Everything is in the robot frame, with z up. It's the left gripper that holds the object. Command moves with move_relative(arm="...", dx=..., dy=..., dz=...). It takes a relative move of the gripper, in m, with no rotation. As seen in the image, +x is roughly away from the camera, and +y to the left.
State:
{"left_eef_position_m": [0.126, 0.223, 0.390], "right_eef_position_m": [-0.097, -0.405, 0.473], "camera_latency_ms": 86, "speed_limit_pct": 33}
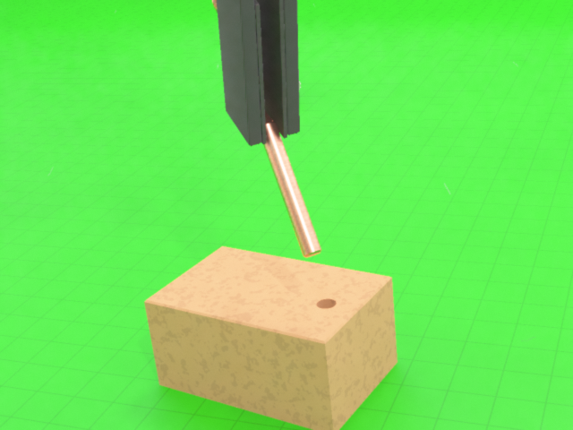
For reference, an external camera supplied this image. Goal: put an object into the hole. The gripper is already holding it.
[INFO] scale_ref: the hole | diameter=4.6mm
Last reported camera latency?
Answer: 86 ms
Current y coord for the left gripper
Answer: 0.223
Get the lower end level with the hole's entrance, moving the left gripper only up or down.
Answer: move_relative(arm="left", dx=0.000, dy=0.000, dz=-0.015)
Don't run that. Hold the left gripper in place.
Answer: move_relative(arm="left", dx=0.000, dy=0.000, dz=0.000)
